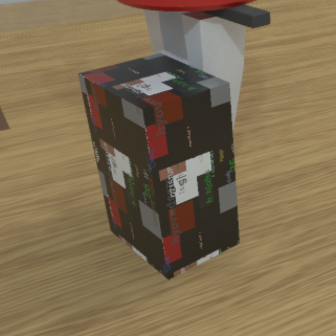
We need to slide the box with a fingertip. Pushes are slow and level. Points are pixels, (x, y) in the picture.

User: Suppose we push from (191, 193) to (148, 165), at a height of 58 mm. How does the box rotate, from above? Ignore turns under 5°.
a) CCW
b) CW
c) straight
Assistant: b
